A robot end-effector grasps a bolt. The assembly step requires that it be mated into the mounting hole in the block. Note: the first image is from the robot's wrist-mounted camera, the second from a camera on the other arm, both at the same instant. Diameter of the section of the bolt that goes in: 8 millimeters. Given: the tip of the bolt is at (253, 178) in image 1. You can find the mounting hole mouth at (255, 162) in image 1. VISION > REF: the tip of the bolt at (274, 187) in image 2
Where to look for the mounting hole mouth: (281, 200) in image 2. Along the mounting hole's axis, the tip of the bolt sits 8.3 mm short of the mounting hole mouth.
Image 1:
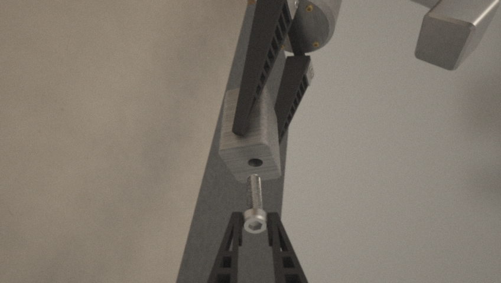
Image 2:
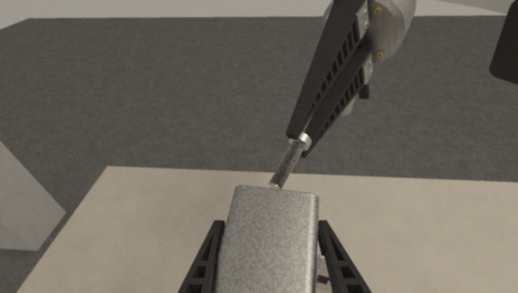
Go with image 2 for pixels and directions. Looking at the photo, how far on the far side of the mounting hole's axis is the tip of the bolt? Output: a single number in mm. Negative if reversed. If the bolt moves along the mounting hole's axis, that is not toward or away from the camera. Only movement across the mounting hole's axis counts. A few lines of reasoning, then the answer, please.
Image 2: tip at (274, 187), mounting hole at (281, 200)
Image 1: tip at (253, 178), mounting hole at (255, 162)
Let g be the gap along the axis, d the offset away from image 2's camera, and s the offset to the right in image 2
s ≈ -4.4 mm
In image 2 it looks 6.3 mm out along the axis: 0.9 g - 0.44 d - 0.01 s = 6.3
In image 1 it looks -1.0 mm across the axis (right is positive): -0.93 d - 0.36 s = -1.0
Solving: g = 8.3 mm, d = 2.8 mm
So: 2.8
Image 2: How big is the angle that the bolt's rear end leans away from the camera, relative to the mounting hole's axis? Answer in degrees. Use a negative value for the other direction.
-10
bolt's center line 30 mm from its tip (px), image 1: (254, 217)
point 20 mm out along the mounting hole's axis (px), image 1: (255, 192)
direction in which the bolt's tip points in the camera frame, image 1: [-0.01, -0.50, 0.87]
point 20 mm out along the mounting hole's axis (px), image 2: (285, 167)
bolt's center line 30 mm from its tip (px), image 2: (298, 144)
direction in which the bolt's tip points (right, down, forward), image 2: [-0.49, 0.77, -0.40]
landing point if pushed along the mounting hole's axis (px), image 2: (272, 201)
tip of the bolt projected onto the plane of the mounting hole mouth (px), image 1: (253, 167)
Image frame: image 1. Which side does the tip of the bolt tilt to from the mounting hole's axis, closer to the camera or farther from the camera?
farther
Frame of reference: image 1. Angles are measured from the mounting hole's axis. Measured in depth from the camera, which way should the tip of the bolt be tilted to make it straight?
Toward the camera
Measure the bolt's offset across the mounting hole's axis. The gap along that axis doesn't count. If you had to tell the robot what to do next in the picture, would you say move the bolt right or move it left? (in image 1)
I'd say move it right.
